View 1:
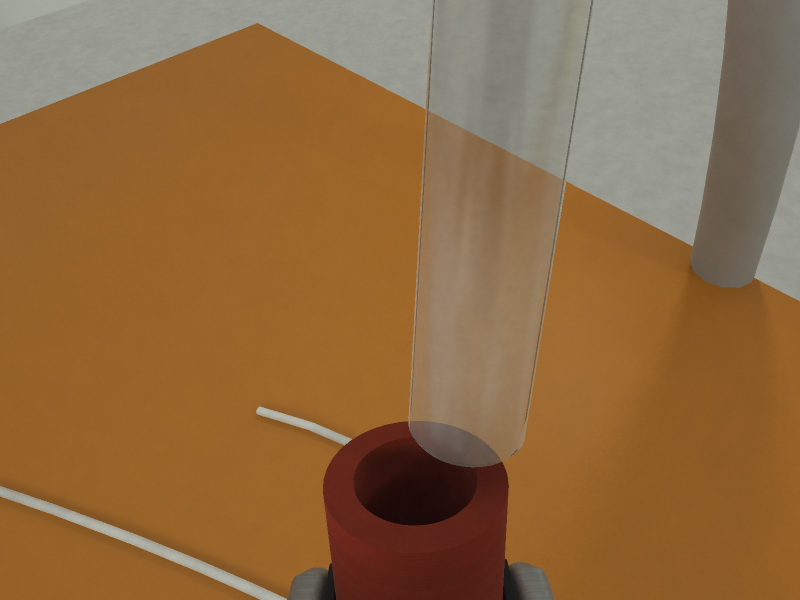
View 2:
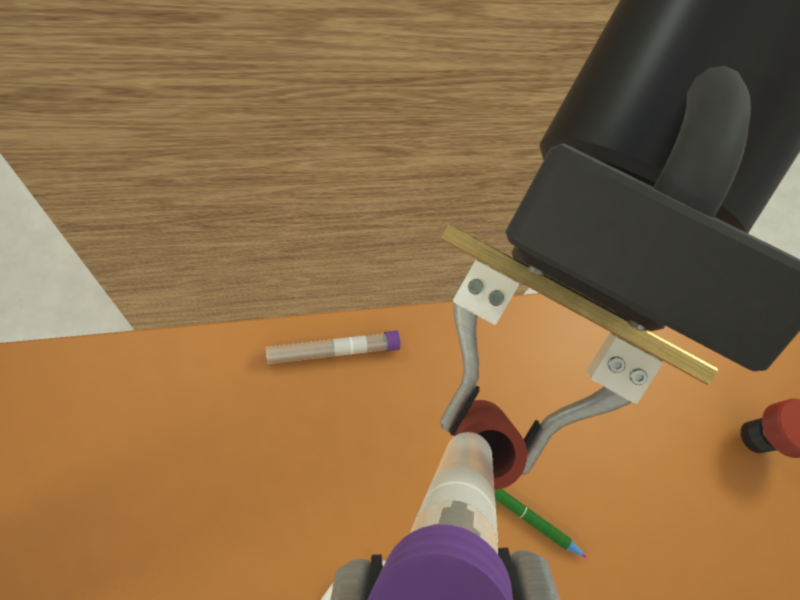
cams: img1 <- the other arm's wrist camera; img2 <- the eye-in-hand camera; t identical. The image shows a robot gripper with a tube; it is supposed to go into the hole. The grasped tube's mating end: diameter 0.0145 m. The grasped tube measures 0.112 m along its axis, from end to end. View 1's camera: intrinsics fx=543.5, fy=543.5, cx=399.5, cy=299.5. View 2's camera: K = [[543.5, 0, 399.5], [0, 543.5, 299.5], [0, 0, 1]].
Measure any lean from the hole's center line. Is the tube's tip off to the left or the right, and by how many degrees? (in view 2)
The right, 4°
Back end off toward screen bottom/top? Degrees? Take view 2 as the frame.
Toward screen top, 2°
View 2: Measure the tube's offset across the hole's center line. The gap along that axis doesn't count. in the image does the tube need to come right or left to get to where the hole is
right
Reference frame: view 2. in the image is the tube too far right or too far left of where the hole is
too far left
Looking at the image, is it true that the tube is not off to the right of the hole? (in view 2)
Yes
